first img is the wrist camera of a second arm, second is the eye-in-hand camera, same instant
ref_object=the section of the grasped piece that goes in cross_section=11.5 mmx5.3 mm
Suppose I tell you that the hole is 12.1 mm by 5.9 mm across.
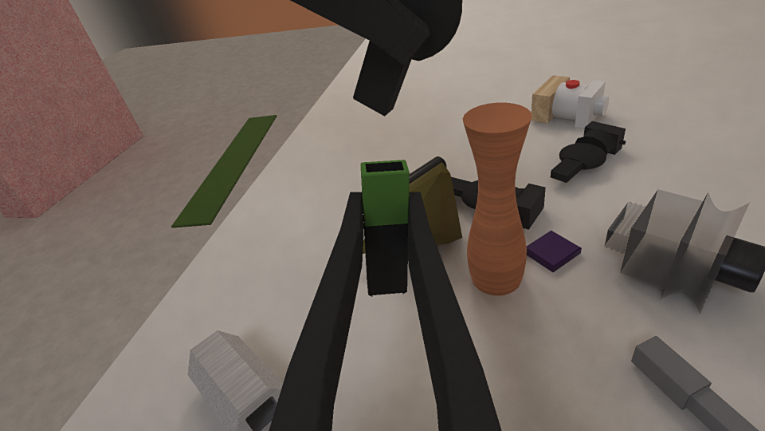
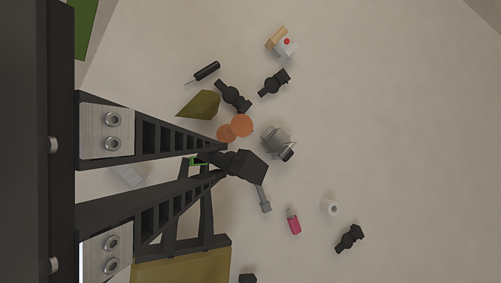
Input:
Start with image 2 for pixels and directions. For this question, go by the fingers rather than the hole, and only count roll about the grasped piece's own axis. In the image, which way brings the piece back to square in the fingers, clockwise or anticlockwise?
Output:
anticlockwise
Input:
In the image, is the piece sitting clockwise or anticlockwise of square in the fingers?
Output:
clockwise
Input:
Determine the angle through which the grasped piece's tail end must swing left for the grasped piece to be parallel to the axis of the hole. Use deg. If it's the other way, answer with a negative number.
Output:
+18
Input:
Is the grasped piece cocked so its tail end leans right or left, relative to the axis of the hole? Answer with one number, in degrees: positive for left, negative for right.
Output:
-18
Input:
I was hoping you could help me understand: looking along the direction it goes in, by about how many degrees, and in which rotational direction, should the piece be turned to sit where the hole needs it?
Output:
31° counterclockwise
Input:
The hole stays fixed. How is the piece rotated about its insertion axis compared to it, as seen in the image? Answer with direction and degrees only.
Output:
clockwise 31 degrees
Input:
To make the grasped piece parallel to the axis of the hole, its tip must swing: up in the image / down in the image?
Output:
Down
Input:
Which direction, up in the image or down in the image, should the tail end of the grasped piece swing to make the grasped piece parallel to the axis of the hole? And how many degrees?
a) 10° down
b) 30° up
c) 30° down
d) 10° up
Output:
d
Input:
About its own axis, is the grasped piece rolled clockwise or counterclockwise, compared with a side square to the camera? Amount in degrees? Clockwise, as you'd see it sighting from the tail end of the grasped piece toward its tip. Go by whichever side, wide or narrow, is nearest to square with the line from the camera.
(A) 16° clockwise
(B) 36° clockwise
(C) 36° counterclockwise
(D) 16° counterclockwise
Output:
A
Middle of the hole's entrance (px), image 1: (384, 166)
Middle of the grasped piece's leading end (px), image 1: (372, 104)
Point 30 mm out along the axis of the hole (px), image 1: (382, 73)
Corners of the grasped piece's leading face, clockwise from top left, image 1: (353, 99), (361, 93), (391, 110), (384, 116)
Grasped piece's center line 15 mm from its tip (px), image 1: (387, 59)
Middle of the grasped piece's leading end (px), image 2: (201, 157)
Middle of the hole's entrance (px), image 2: (199, 160)
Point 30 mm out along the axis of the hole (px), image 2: (208, 159)
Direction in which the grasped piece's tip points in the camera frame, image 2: [-0.73, -0.07, 0.69]
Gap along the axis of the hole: 20.1 mm
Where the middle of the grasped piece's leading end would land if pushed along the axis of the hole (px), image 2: (196, 158)
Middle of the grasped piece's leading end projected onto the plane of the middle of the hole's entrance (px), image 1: (374, 163)
